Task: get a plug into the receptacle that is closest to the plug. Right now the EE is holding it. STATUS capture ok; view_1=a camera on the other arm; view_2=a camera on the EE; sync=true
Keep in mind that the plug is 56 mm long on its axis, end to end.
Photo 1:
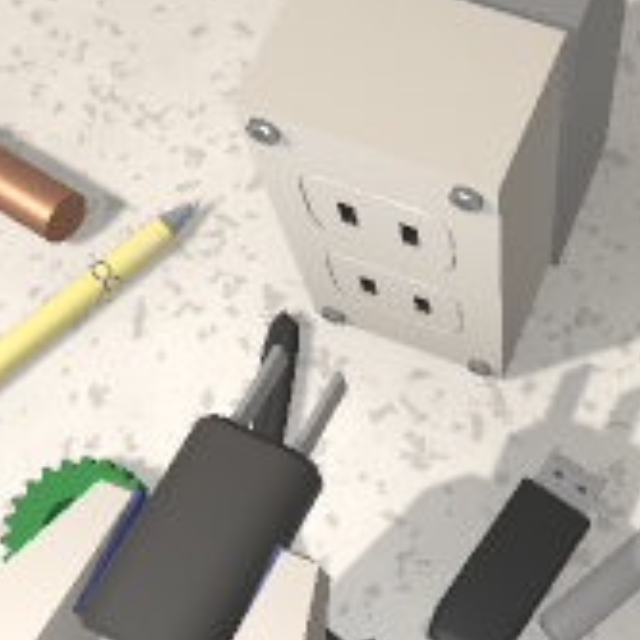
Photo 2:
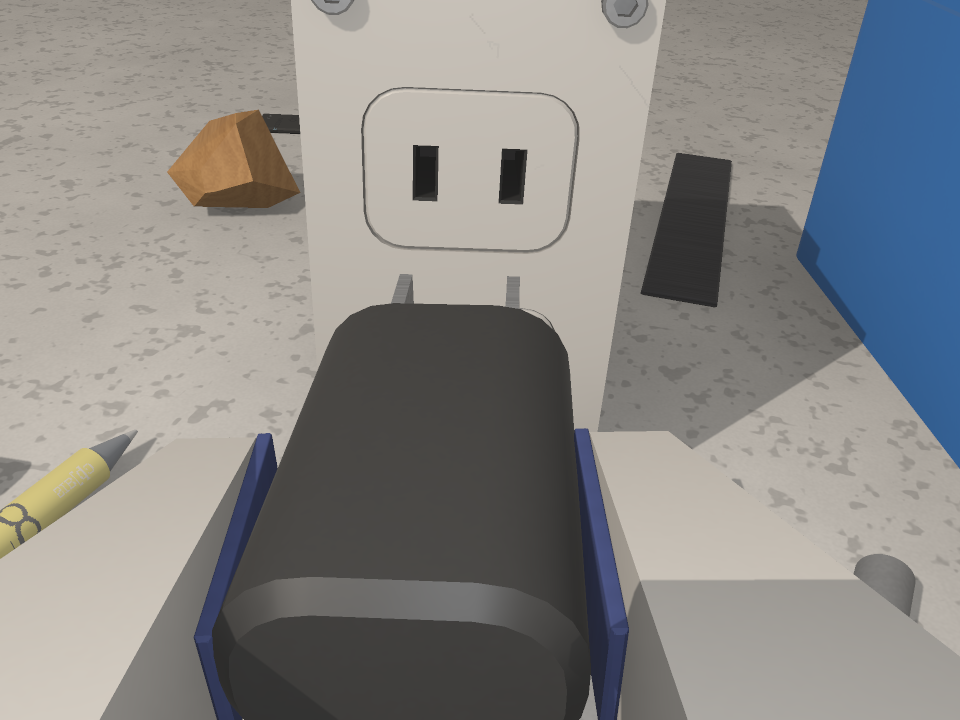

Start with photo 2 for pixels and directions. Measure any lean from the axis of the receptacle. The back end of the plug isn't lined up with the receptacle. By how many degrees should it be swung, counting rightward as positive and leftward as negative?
+4.1°

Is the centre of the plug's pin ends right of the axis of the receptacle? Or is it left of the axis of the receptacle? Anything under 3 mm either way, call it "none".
none

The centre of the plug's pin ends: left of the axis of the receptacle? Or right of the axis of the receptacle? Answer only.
left

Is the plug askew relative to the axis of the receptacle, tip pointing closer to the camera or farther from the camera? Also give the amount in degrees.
3.1° farther

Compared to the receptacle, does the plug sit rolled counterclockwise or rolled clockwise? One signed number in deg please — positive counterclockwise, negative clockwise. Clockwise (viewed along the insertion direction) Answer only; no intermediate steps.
2.9

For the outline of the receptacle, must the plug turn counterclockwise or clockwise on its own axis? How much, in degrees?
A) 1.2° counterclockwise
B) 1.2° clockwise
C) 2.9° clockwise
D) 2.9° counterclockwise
C

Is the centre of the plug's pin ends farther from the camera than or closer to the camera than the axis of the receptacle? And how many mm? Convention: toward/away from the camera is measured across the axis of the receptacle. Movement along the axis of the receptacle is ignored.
3.8 mm farther
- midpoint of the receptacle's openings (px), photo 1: (378, 225)
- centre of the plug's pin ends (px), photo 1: (312, 364)
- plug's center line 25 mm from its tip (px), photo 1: (241, 485)
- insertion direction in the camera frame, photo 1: [0.35, -0.85, 0.39]
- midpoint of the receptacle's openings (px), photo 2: (469, 175)
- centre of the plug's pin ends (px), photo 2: (460, 297)
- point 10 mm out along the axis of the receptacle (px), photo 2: (469, 203)
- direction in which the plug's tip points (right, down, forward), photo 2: [0.05, -0.52, 0.85]
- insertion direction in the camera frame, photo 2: [-0.02, -0.56, 0.83]
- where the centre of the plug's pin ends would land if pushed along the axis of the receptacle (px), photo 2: (460, 199)
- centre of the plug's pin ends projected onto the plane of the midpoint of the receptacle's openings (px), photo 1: (375, 232)
